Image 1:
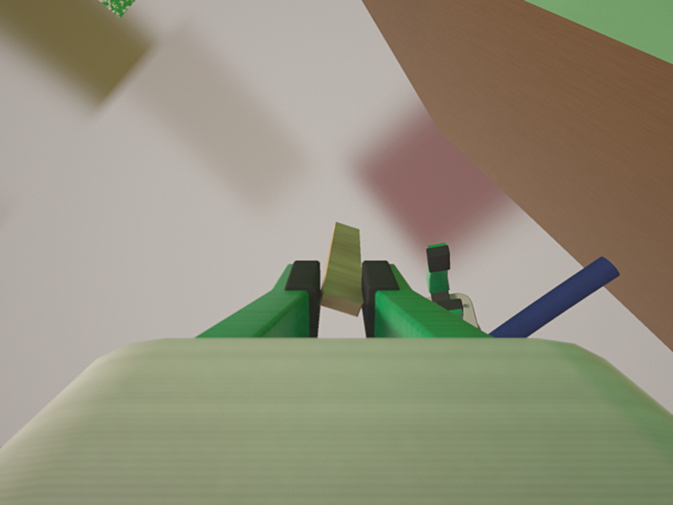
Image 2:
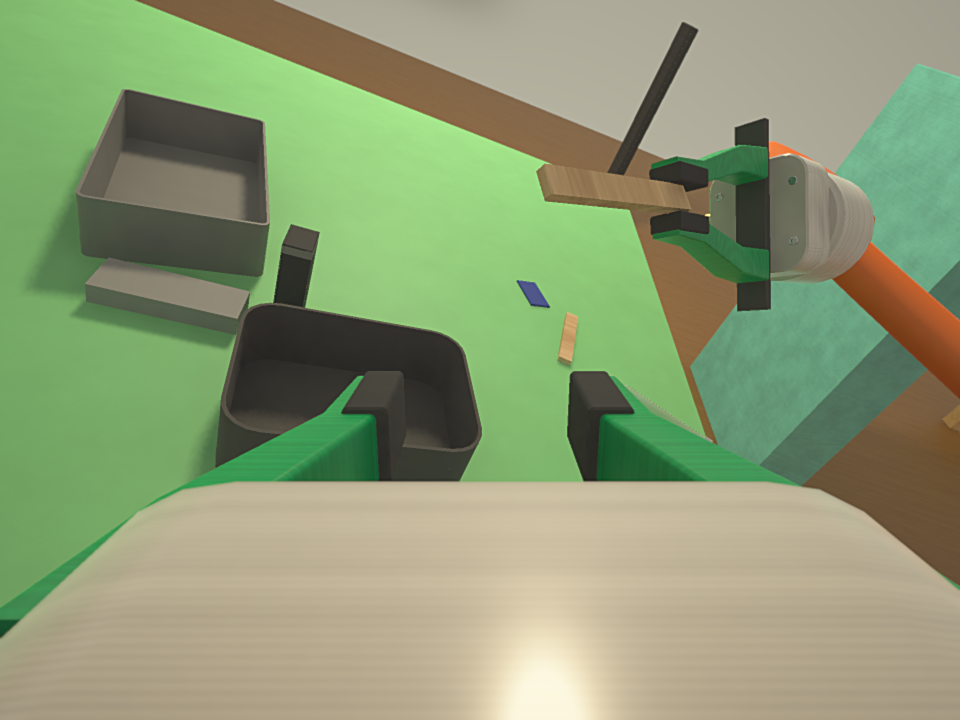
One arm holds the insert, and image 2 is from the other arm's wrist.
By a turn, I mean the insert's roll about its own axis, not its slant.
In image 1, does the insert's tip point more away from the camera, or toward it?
Away
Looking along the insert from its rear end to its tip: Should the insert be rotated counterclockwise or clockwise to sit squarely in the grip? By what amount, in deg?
18° counterclockwise
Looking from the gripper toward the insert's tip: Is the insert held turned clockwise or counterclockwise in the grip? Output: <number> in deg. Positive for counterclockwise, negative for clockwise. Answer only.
-18
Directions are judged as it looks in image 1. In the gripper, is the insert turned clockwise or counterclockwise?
Clockwise
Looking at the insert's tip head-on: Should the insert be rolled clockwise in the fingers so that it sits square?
Yes
